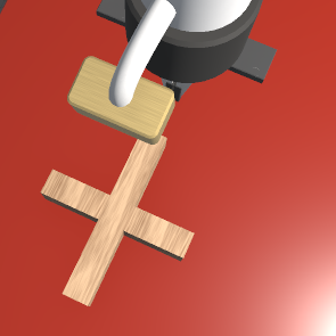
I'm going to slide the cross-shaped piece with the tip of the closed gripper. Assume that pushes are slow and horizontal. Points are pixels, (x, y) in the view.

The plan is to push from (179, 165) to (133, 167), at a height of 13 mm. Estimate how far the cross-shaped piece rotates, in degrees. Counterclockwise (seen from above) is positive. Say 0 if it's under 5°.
17
